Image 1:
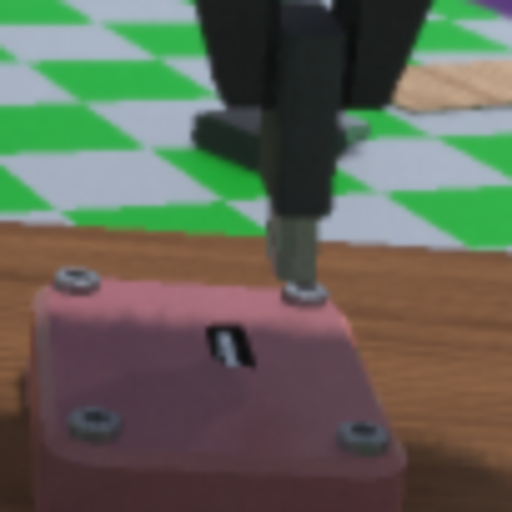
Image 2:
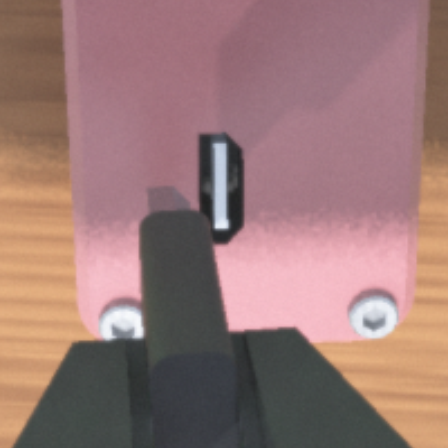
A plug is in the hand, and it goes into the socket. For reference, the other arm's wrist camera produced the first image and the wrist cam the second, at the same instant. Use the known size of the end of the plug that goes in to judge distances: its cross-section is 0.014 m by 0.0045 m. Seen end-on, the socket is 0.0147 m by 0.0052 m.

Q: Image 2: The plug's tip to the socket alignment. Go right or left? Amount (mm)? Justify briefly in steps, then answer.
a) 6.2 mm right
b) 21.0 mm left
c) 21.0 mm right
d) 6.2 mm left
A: Tip at (169, 242), socket at (221, 189)
Gap along the axis ≈ 10.6 mm
Pushed straight in, it lands at (167, 190)
Its miss has a component of 53.8 px left
Scale that way ≈ 8.7 px/mm
Offset = 53.8 / 8.7 = 6.2 mm
So: a
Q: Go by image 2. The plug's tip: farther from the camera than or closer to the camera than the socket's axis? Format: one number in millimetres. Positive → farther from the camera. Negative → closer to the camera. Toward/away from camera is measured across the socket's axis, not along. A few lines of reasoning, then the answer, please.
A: Image 2: tip at (169, 242), socket at (221, 189)
Image 1: tip at (288, 266), socket at (229, 344)
Let g be the gap along the axis, d the offset away from image 2's camera, and s the offset to the right in image 2
s ≈ -6.2 mm
In image 2 it looks 4.8 mm out along the axis: 0.51 g + 0.86 d + 0.04 s = 4.8
In image 1 it looks 10.2 mm out along the axis: 0.93 g + 0.35 d - 0.07 s = 10.2
Solving: g = 10.7 mm, d = -0.5 mm
So: -0.5
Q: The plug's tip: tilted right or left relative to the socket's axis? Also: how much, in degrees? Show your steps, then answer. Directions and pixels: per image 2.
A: Tip at (169, 242)
20 mm back along its center line: (184, 366)
If it were straight, that would be at (174, 366)
The difference has a component of 10.2 px right
At about 10.97 px/mm, that's 10.2 / 10.97 = 0.9 mm
Its rear end leans asin(0.9 / 20) = 3° that way, so its tip points left
So: 3 deg left
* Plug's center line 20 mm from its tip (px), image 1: (299, 106)
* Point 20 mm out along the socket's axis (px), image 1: (245, 188)
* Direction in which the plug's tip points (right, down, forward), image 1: [-0.06, 0.94, 0.33]
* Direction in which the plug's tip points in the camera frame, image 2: [-0.08, -0.32, 0.95]
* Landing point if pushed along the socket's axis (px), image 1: (279, 347)
